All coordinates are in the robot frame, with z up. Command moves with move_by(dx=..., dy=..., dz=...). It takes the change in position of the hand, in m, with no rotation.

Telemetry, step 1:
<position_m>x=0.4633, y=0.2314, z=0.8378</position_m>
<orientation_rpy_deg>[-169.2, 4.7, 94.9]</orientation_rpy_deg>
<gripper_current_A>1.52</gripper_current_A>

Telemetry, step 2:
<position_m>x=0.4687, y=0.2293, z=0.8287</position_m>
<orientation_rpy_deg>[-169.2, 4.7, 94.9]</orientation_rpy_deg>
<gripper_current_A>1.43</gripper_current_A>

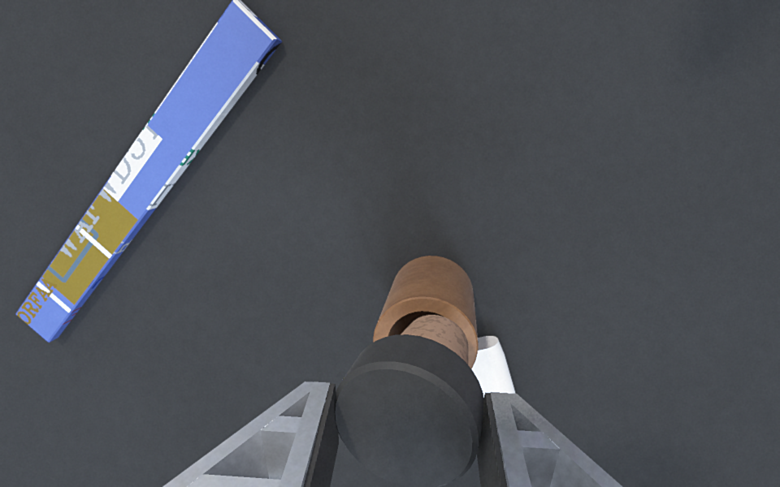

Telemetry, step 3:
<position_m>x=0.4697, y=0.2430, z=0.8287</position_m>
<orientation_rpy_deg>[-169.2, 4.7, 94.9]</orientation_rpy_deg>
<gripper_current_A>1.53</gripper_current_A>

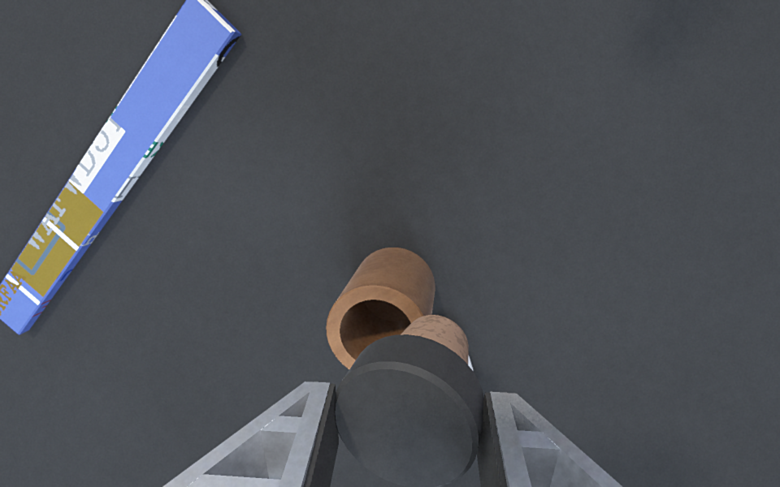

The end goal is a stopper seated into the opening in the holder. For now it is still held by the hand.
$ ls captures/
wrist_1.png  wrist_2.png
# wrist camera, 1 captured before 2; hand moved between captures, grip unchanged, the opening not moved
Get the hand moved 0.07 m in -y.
move_by(dx=0.0000, dy=-0.0700, dz=0.0000)

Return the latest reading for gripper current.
1.53 A

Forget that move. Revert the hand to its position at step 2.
move_by(dx=-0.0010, dy=-0.0137, dz=0.0000)
